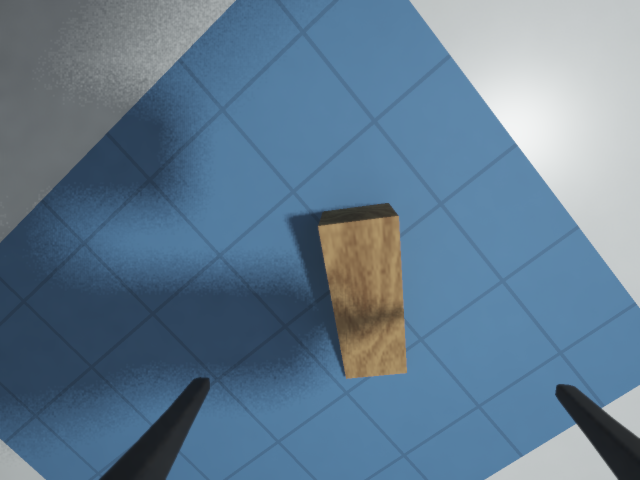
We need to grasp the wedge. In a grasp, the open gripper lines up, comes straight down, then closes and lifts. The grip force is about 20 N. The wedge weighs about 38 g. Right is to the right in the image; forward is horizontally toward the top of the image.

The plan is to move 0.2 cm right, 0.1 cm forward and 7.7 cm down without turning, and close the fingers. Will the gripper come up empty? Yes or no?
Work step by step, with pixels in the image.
Open fingertips: [265, 290] and [478, 291]
Their height above the table: 1.7 cm
Way in: clear.
The fingers overlap it by 0.8 cm from their tips.
Width at the pads: 3.3 cm
Once gripped, the pads press on it about 5° from head-on.
Weight: about 38 g
Center of mass: [364, 278], 0.5 cm horizontally from the middle of where it's gripped
The pads can hold that.
Answer: No

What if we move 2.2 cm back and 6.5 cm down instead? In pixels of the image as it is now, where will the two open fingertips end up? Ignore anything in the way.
[257, 346] and [476, 349]

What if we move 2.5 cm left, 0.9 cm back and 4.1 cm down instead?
[184, 342] and [435, 346]

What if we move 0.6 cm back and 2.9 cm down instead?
[236, 354] and [512, 358]

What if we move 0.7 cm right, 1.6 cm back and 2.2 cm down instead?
[252, 388] and [538, 394]
